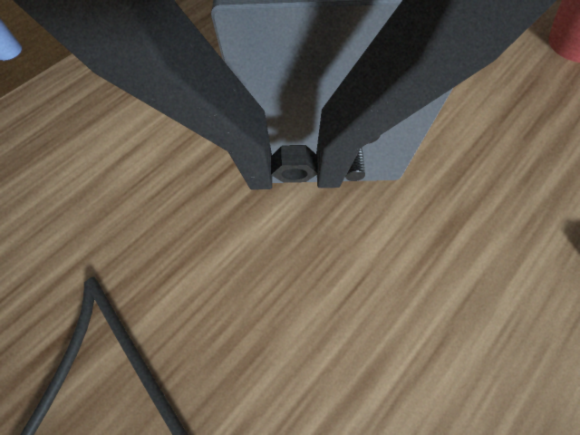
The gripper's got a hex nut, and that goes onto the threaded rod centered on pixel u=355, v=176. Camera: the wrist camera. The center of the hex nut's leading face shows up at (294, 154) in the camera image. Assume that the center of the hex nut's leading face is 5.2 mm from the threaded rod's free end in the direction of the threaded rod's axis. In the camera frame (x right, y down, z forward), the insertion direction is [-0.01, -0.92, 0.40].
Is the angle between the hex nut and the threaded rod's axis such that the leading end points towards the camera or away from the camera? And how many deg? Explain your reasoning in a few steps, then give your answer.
If it were straight, the hex nut would be seen about 55° from end-on
It's seen about 62° from end-on
Its back end leans 62 - 55 = 7° away from the camera, so its leading end points towards the camera
Final answer: Towards, 7°
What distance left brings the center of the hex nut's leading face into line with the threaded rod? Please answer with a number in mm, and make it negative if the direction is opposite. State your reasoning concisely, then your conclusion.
Leading end at (294, 154), threaded rod at (355, 176)
Gap along the axis ≈ 5.2 mm
Pushed straight on, it lands at (293, 141)
Its miss has a component of 58.5 px left
Scale that way ≈ 2.81 px/mm
Offset = 58.5 / 2.81 = 20.8 mm
Final answer: -20.8
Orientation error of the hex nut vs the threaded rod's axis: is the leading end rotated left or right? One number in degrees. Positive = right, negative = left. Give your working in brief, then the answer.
Leading end at (294, 154)
10 mm back along its center line: (294, 183)
If it were straight, that would be at (294, 182)
The difference has a component of 0.5 px left
At about 3.23 px/mm, that's 0.5 / 3.23 = 0.2 mm
Its back end leans asin(0.2 / 10) = 1° that way, so its leading end points right
Final answer: 1
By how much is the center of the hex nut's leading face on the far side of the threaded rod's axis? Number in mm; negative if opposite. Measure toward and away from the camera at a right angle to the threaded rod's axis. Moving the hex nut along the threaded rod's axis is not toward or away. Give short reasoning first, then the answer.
Leading end at (294, 154), threaded rod at (355, 176)
Gap along the axis ≈ 5.2 mm
Pushed straight on, it lands at (293, 141)
Its miss has a component of 40.5 px towards the camera
Scale that way ≈ 1.56 px/mm
Offset = 40.5 / 1.56 = 26.0 mm
Final answer: -26.0
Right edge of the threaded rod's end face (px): (365, 175)
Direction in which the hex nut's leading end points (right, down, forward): [-0.02, -0.96, 0.29]
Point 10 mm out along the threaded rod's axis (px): (358, 199)
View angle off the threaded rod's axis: 60°
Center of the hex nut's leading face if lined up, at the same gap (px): (356, 188)
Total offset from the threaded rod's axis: 33.3 mm
